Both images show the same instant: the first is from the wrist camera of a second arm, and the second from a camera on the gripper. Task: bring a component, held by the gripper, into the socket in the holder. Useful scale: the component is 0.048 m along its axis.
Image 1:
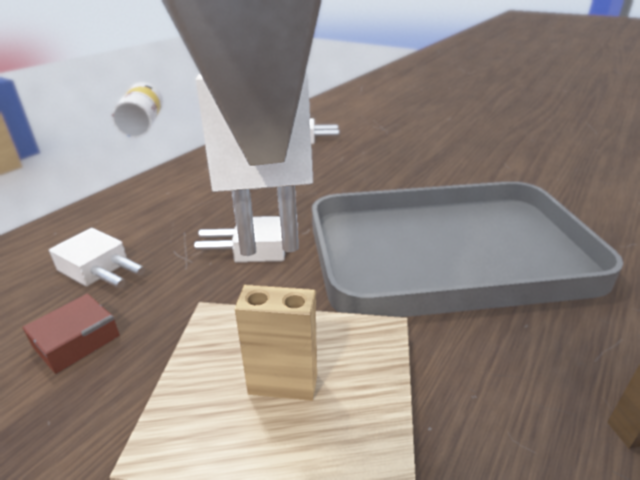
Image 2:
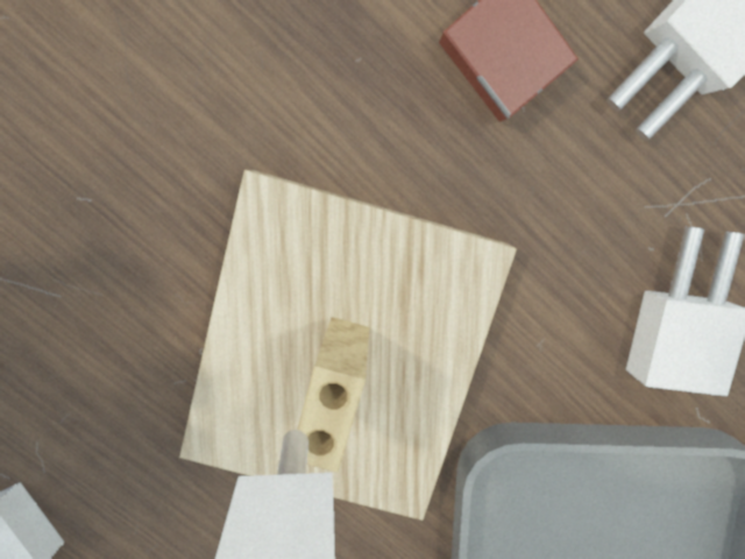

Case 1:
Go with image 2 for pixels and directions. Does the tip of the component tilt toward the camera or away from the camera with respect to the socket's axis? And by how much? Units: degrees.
Away, 2°
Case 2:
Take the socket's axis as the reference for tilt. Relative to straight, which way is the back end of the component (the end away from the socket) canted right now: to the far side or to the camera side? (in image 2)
Camera side
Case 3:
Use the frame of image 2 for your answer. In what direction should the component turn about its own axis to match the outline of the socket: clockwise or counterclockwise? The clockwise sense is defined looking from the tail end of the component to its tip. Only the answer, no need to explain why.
Clockwise
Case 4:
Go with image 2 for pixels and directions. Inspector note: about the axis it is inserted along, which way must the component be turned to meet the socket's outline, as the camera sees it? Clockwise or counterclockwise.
clockwise
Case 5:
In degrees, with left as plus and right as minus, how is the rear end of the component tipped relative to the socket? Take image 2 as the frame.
-6°
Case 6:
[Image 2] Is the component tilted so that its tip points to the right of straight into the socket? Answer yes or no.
no
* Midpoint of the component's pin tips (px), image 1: (269, 250)
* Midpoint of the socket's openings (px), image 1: (275, 298)
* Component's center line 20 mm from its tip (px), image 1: (263, 184)
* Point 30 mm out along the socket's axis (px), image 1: (268, 217)
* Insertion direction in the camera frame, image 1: [0.01, 0.83, 0.55]
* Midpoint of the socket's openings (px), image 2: (326, 421)
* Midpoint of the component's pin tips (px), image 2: (295, 470)
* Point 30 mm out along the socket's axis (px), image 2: (308, 503)
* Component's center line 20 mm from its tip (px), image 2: (288, 544)
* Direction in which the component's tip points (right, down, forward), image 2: [-0.10, -0.21, 0.97]
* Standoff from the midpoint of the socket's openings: 21.3 mm
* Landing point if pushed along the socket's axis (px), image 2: (310, 418)
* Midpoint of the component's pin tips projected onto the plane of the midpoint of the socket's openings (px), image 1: (274, 306)
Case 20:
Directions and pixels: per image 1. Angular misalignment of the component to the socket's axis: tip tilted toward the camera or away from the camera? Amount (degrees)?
Toward, 6°
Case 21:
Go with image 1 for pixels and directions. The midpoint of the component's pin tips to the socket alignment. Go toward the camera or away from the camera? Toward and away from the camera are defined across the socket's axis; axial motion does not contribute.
Away
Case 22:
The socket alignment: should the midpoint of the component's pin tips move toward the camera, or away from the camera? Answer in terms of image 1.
Away
